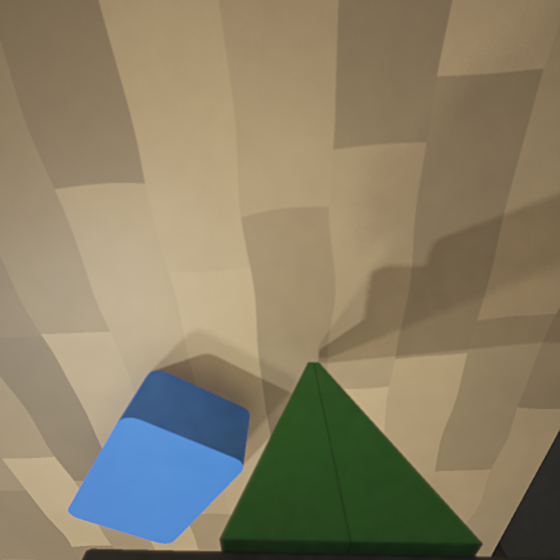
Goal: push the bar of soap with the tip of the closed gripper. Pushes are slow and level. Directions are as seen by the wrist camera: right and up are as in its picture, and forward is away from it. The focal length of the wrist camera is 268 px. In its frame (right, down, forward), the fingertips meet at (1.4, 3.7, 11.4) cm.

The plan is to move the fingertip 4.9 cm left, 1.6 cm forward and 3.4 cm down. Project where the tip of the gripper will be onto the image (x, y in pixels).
(207, 426)

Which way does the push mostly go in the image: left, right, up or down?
left

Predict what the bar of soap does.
It slides along with almost no turn.

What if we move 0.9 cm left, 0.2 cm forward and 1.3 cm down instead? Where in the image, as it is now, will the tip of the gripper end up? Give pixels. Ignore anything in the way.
(290, 396)

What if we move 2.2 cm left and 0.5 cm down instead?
(260, 378)
